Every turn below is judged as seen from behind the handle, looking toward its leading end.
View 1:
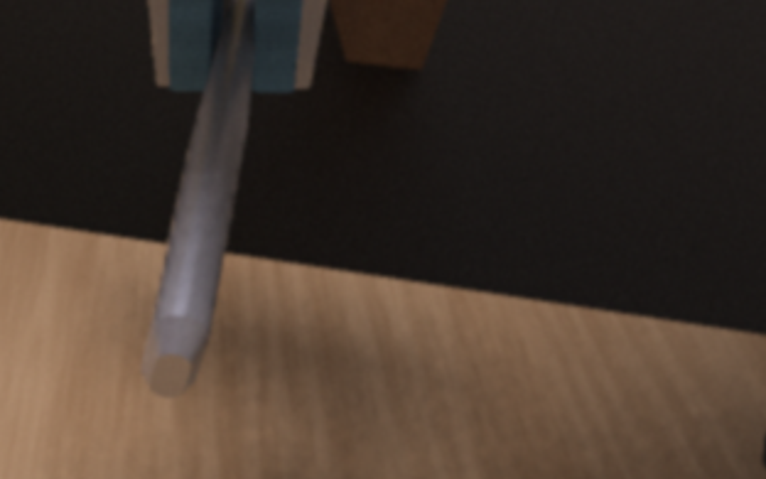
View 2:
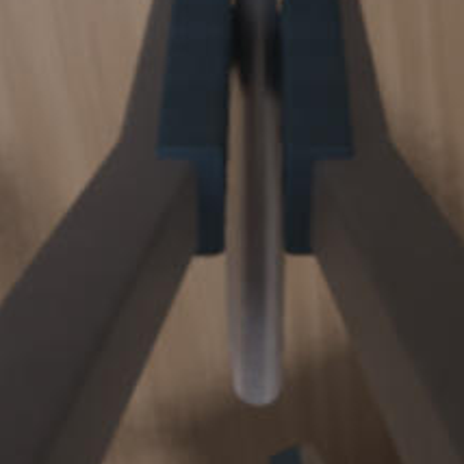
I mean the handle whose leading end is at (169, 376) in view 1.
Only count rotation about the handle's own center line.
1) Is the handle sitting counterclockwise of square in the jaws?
yes

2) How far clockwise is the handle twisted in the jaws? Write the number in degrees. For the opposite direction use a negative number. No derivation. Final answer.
-10

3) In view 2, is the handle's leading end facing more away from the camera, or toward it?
away

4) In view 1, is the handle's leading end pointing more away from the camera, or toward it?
toward
